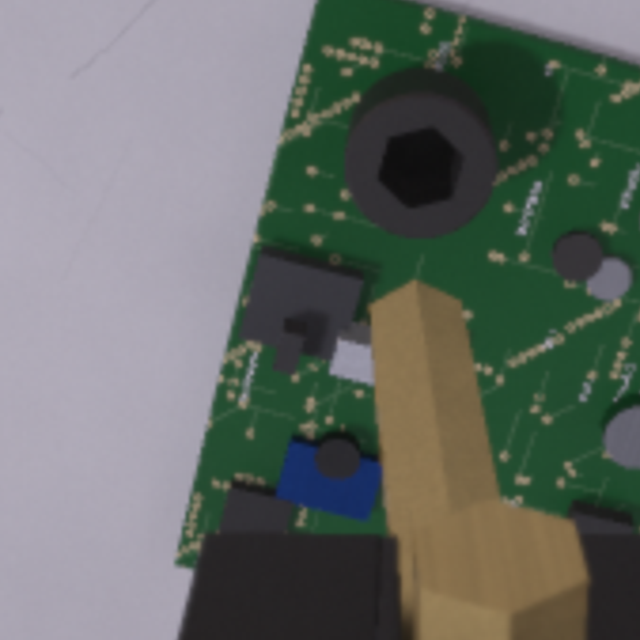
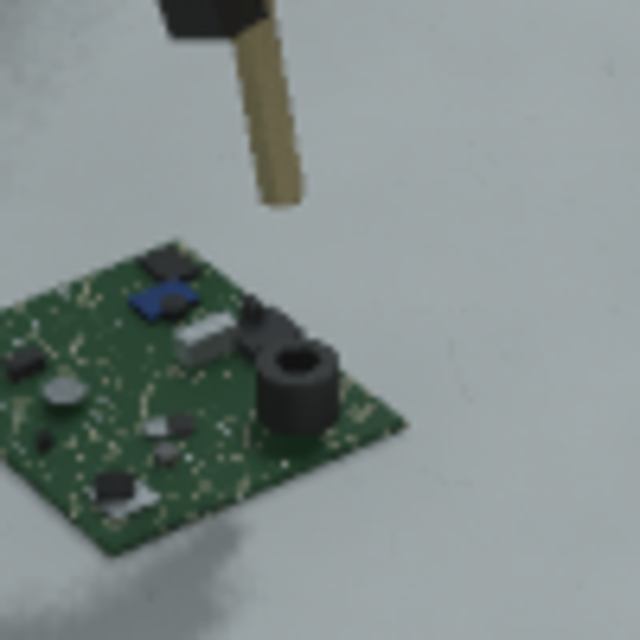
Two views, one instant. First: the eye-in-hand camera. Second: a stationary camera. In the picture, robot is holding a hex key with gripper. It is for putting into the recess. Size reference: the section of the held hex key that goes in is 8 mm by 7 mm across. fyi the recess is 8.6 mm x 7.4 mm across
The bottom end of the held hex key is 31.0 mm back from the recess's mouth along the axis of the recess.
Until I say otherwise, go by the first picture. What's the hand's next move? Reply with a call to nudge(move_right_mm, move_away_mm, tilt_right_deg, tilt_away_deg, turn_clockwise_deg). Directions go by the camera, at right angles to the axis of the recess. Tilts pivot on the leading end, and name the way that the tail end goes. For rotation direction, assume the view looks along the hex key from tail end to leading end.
nudge(0.6, -3.1, -4, -7, 16)

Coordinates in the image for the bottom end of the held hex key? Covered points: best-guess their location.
(415, 323)

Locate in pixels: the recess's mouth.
(420, 168)

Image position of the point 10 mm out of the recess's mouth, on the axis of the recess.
(421, 200)

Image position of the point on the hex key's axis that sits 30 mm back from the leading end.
(449, 561)

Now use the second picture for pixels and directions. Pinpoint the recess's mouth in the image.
(297, 360)

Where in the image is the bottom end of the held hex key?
(283, 198)

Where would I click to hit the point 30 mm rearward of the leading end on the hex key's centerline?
(255, 39)

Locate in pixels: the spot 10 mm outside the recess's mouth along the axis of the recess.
(296, 311)

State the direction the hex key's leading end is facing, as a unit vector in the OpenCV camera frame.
[0.12, 0.76, 0.63]

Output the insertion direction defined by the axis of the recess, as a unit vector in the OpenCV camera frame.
[-0.01, 0.76, 0.65]

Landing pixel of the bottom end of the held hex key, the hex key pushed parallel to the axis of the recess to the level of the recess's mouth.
(285, 352)

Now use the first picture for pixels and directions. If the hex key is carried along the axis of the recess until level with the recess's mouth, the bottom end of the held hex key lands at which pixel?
(414, 198)

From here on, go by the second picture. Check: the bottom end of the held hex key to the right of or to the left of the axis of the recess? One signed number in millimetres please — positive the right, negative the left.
-2.0

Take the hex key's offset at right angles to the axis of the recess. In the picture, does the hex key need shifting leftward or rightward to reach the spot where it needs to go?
It needs shifting rightward.
